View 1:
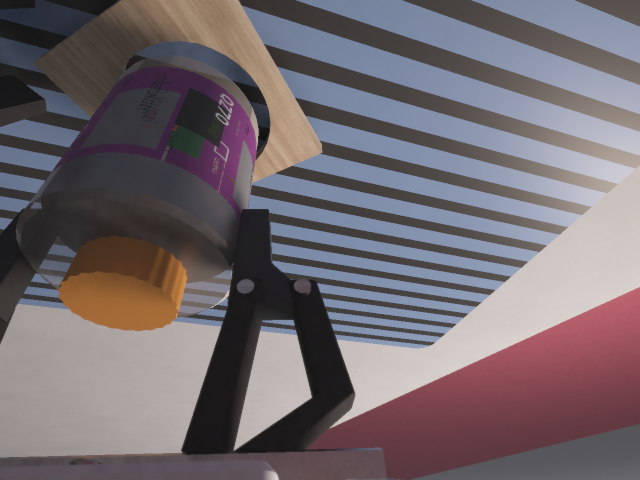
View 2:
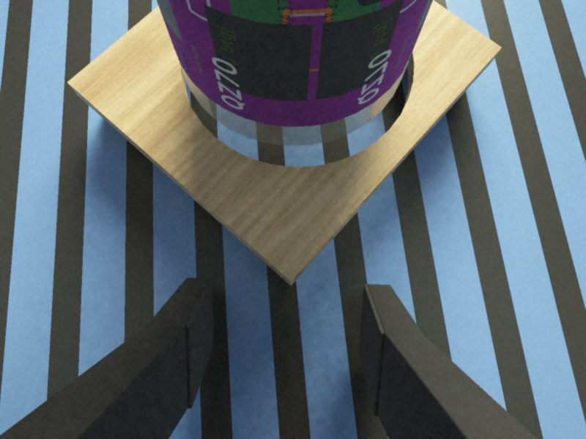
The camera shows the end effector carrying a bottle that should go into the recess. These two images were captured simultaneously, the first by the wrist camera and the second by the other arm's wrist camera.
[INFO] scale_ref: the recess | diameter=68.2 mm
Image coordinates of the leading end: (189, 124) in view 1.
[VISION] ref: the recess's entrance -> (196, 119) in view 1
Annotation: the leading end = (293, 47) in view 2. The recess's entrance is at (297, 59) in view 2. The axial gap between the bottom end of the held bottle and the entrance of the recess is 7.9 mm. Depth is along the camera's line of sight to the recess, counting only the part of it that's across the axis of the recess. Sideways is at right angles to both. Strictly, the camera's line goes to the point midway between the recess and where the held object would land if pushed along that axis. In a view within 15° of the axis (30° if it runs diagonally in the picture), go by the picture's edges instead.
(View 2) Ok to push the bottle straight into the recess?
Yes. It's lined up and straight, so guide it straight in.
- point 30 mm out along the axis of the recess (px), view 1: (182, 157)
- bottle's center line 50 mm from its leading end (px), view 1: (160, 200)
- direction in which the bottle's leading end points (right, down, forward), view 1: [-0.03, -0.75, 0.66]
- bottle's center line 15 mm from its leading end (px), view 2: (293, 8)
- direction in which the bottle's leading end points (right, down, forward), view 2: [-0.01, 0.29, 0.96]
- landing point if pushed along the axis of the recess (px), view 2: (293, 64)
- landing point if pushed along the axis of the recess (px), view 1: (192, 115)

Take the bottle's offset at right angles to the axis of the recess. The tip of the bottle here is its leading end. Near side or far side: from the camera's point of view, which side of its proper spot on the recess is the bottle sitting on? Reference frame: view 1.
Near side

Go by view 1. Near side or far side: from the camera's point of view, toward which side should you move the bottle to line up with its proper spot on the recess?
Far side
